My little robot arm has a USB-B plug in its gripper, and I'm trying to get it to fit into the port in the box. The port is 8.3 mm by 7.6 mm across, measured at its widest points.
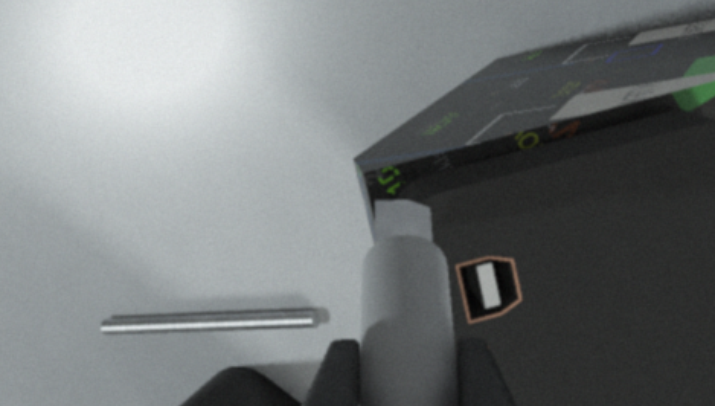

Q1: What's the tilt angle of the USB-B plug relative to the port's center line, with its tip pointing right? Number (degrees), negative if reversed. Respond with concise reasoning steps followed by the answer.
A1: Tip at (402, 225)
30 mm back along its center line: (407, 351)
If it were straight, that would be at (443, 282)
The difference has a component of 33.1 px left
At about 8.64 px/mm, that's 33.1 / 8.64 = 3.8 mm
Its tail end leans asin(3.8 / 30) = 7° that way, so its tip points right
Final answer: 7
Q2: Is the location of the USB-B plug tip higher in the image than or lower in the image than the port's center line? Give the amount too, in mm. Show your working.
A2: Tip at (402, 225), port at (489, 287)
Gap along the axis ≈ 5.2 mm
Pushed straight in, it lands at (397, 217)
Its miss has a component of 72.7 px up in the image
Scale that way ≈ 6.91 px/mm
Offset = 72.7 / 6.91 = 10.5 mm
Final answer: 10.5 mm higher
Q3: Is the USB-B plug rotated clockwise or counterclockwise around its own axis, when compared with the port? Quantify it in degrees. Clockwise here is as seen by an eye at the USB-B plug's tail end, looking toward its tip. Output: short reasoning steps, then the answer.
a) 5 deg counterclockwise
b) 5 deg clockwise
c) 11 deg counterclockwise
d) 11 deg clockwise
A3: Across its tip, its midline runs from (375, 226) to (429, 225)
Matched to the port, that would run from (376, 230) to (429, 220)
So it's rolled about 11° clockwise
Final answer: d
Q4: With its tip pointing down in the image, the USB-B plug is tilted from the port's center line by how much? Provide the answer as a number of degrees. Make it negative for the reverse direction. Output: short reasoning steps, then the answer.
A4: Tip at (402, 225)
30 mm back along its center line: (407, 351)
If it were straight, that would be at (443, 282)
The difference has a component of 71.5 px down in the image
At about 8.4 px/mm, that's 71.5 / 8.4 = 8.5 mm
Its tail end leans asin(8.5 / 30) = 16° that way, so its tip points up in the image
Final answer: -16
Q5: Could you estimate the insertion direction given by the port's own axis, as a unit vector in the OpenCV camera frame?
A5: [-0.14, -0.29, 0.94]
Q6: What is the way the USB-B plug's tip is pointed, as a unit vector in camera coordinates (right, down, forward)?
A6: [-0.01, -0.56, 0.83]
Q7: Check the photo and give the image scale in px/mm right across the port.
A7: 6.8
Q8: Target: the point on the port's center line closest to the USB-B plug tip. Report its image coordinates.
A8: (497, 296)
